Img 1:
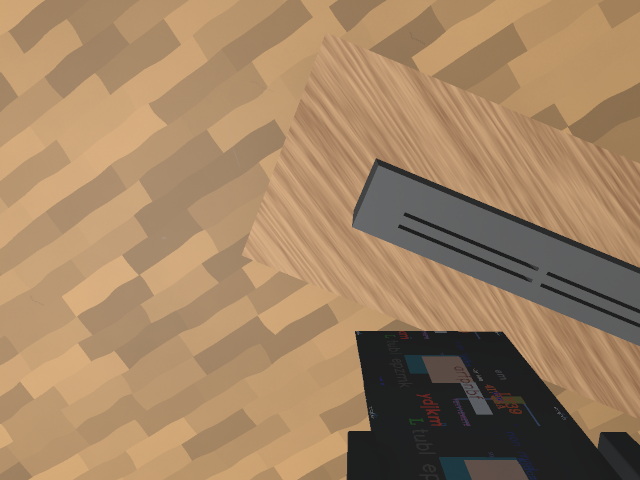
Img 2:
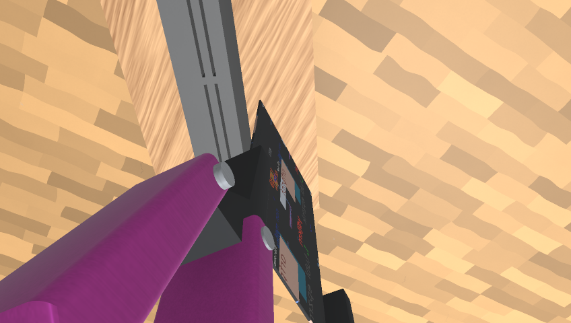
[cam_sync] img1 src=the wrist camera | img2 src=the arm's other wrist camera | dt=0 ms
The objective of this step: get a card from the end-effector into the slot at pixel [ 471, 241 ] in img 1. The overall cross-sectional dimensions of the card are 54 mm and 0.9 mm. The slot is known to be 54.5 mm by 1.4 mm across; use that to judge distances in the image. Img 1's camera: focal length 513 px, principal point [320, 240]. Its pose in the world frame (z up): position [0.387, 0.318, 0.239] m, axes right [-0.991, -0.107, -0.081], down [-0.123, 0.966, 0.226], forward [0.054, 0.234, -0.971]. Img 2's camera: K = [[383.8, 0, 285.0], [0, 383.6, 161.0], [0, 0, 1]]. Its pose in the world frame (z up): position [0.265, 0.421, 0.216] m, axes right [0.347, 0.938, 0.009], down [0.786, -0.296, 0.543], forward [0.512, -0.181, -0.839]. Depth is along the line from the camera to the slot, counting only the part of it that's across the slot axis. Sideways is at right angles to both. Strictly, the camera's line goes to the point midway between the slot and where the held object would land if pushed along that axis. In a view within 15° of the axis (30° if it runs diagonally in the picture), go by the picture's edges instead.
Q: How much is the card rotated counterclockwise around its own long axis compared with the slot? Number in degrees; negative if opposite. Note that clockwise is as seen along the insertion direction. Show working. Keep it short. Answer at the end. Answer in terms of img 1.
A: Across its tip, its midline runs from [358, 331] to [498, 332]
Matched to the slot, that would run from [364, 307] to [491, 355]
So it's rolled about 22° counterclockwise
=> 22

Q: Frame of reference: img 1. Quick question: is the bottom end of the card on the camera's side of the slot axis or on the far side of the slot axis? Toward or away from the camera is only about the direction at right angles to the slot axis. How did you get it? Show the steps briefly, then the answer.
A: Img 1: tip at [428, 332], slot at [471, 241]
Img 2: tip at [286, 149], slot at [215, 136]
Let g be the gap along the axis, d the offset away from img 1's camera, and s the offset to the right in img 1
s ≈ -29.1 mm
In img 1 it looks 15.3 mm out along the axis: 0.3 g + 0.93 d + 0.23 s = 15.3
In img 2 it looks -3.7 mm out along the axis: 0.51 g - 0.83 d - 0.22 s = -3.7
Solving: g = 12.2 mm, d = 19.7 mm
=> far side

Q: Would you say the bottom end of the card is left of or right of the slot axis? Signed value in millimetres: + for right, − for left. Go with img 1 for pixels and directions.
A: -29.1

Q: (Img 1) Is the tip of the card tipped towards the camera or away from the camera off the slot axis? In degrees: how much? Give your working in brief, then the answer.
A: If it were straight, the card would be seen about 24° from end-on
It's seen about 28° from end-on
Its back end leans 28 - 24 = 4° away from the camera, so its tip points towards the camera
=> towards, 4°

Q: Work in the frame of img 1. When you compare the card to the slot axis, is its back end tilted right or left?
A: right

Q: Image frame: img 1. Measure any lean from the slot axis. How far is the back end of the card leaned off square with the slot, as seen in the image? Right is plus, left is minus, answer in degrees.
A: 3°
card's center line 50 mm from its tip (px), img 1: [467, 411]
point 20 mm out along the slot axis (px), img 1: [483, 255]
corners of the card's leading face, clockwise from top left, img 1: [358, 330], [498, 331], [498, 333], [358, 332]
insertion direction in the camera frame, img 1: [0.08, -0.23, 0.97]
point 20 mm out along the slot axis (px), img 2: [209, 158]
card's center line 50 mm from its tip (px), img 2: [287, 211]
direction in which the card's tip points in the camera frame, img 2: [0.00, -0.47, 0.88]
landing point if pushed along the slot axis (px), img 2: [286, 136]
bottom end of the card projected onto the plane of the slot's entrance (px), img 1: [424, 319]

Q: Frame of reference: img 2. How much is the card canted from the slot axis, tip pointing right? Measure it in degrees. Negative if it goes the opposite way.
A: 1
